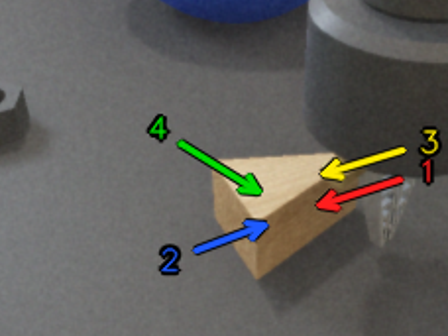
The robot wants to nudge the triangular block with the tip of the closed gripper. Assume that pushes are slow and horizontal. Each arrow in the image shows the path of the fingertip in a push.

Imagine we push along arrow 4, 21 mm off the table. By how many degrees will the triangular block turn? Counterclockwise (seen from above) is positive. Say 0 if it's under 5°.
25
